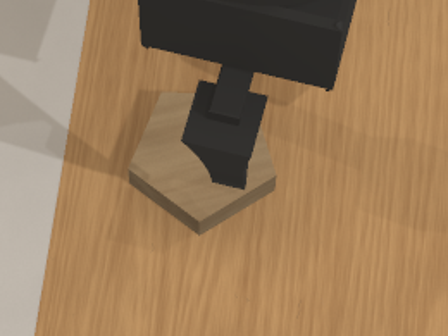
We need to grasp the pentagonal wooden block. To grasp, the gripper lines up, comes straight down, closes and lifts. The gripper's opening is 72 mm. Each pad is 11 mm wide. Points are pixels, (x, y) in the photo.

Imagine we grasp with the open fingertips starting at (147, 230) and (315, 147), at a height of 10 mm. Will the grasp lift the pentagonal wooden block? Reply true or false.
true
